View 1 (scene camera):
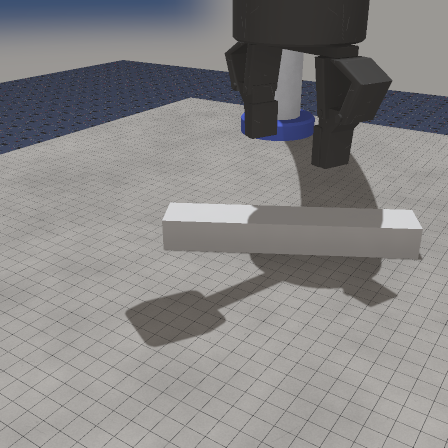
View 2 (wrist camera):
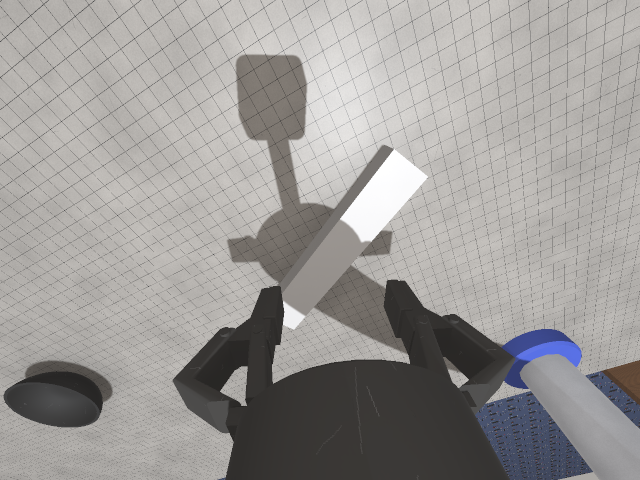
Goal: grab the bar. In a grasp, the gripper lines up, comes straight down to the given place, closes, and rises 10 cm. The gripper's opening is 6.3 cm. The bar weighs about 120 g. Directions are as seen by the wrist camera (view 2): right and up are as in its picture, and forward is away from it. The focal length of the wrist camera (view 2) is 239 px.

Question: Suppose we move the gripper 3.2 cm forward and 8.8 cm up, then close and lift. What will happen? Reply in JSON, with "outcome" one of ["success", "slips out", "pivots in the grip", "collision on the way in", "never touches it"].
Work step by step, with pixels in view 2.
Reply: Open fingertips: (290, 171) and (373, 167)
Their height above the table: 0.4 cm
Way in: a finger hits the bar at (390, 157).
Answer: {"outcome": "collision on the way in"}
